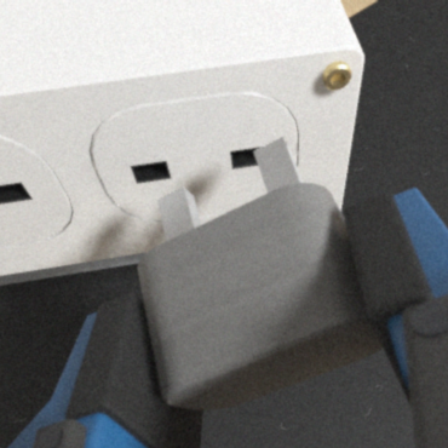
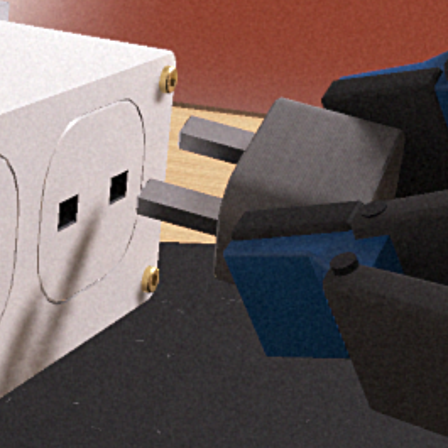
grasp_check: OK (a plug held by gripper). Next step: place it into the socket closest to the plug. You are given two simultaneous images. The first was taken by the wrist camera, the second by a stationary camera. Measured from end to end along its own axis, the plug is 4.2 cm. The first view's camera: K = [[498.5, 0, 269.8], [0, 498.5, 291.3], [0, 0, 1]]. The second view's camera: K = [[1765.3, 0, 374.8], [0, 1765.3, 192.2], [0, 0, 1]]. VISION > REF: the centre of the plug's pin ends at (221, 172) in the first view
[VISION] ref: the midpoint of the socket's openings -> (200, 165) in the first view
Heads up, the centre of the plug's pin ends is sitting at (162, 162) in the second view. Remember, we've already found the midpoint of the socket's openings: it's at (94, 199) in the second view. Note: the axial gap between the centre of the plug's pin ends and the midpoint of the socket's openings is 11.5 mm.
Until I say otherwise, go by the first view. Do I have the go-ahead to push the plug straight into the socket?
No. Swing the plug's rear end 5° left and 6° towards the camera, pivoting on its leading end. Twist it 22° clockwise, as seen from its rear end. Move the plug 4.3 mm left and 8.7 mm away from the camera. Then guide it straight in.

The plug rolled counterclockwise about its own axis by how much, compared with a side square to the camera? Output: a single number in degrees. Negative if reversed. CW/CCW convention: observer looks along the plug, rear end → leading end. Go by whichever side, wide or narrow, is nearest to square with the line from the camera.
+16
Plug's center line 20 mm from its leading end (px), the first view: (247, 258)
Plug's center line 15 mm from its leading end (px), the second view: (237, 183)
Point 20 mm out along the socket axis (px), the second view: (191, 219)
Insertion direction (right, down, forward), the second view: [-0.95, -0.19, 0.25]
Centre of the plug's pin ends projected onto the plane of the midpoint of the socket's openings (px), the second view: (107, 151)
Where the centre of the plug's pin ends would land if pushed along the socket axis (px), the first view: (214, 132)

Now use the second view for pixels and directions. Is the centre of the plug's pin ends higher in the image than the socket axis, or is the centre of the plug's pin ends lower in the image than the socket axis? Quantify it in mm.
9.5 mm higher

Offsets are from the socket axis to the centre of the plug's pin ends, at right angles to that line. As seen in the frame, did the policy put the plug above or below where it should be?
Above
